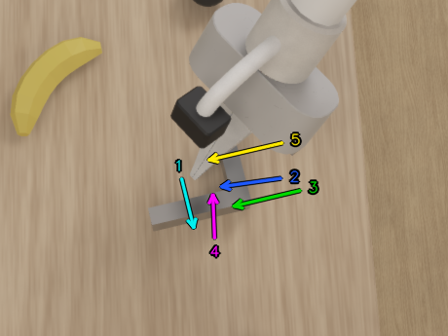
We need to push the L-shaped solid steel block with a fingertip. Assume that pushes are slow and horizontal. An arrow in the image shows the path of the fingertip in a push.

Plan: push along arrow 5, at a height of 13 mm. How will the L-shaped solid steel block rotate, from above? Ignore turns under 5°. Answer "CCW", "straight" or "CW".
CCW
